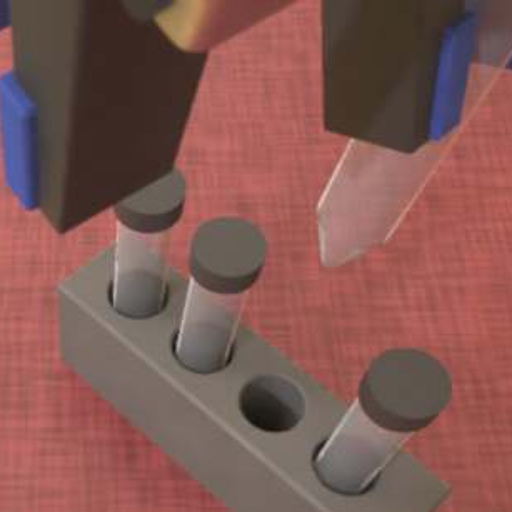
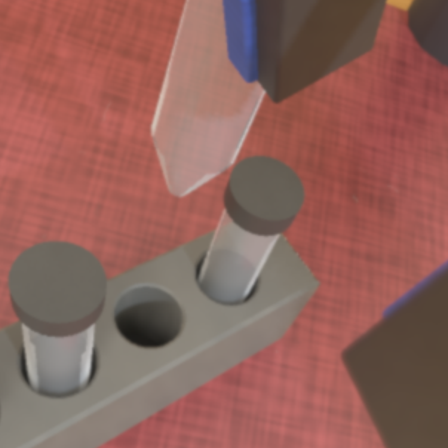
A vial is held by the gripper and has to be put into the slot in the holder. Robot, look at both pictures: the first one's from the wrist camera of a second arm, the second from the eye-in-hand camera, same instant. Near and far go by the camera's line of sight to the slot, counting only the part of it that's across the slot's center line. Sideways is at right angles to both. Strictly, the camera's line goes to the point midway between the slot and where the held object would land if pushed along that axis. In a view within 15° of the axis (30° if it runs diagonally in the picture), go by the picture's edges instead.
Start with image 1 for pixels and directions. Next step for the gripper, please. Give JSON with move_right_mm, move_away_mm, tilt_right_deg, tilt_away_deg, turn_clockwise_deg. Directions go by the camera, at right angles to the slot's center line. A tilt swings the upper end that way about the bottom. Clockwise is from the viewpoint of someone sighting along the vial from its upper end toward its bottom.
{"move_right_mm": 1.7, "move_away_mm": -0.4, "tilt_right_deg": -4, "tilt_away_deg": 2, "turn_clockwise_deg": 0}
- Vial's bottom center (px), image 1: (330, 260)
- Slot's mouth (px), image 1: (272, 402)
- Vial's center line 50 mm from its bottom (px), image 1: (455, 47)
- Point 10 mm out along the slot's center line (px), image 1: (281, 383)
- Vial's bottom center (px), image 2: (177, 188)
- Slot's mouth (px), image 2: (149, 315)
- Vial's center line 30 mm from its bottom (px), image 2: (222, 63)
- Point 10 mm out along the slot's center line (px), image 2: (154, 298)
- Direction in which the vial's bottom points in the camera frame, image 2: [-0.36, 0.43, 0.83]
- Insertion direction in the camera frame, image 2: [-0.30, 0.40, 0.87]
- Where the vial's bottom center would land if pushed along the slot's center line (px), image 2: (144, 318)
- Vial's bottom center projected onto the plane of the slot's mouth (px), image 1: (267, 399)
